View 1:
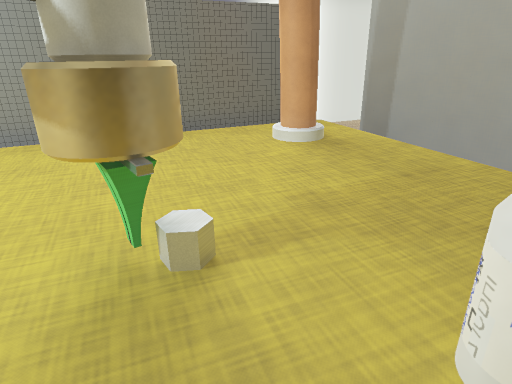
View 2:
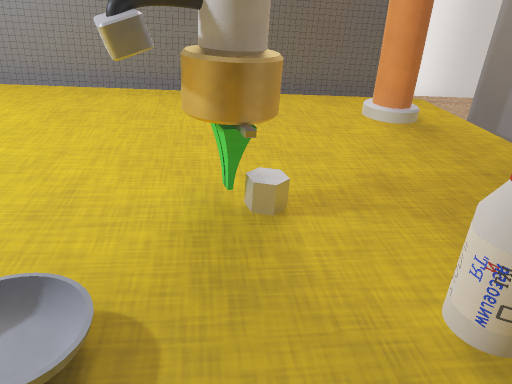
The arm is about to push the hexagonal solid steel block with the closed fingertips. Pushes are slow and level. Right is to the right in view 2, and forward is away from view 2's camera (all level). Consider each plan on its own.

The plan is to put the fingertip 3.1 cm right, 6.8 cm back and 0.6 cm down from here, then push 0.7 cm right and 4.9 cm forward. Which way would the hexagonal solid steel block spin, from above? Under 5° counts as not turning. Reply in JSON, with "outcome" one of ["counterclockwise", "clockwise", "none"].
{"outcome": "counterclockwise"}

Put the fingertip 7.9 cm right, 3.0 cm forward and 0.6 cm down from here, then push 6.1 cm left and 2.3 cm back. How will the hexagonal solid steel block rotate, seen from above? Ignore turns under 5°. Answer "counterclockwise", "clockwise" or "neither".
counterclockwise

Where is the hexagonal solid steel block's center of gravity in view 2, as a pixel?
(266, 190)

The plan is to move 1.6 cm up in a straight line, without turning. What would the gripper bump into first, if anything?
Nothing

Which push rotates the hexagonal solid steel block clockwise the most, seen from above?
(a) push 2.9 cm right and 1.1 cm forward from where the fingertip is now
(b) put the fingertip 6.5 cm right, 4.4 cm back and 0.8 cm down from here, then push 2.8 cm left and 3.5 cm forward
(a)

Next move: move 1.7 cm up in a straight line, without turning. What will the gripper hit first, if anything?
Nothing
